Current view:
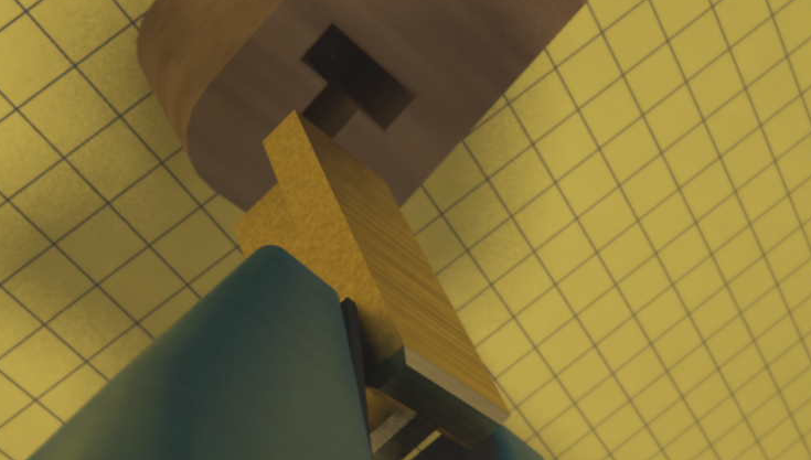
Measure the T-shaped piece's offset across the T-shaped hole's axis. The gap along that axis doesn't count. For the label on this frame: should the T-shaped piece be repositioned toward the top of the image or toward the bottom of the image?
Top
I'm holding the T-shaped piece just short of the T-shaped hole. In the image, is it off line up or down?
down
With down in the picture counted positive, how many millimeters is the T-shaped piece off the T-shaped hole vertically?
2.2 mm
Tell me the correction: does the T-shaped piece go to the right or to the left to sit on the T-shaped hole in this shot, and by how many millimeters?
To the right, 8.5 millimeters
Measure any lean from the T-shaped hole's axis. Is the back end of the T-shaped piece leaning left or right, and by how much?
Left, 5°
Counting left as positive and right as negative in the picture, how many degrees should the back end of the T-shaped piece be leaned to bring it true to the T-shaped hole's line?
-5°
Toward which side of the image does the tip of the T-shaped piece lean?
Right
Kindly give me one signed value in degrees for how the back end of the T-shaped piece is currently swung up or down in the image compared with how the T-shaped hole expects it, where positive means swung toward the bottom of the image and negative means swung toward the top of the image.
+5°
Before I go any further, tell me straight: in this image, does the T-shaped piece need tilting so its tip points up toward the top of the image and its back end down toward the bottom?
No
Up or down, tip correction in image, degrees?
Down 5°
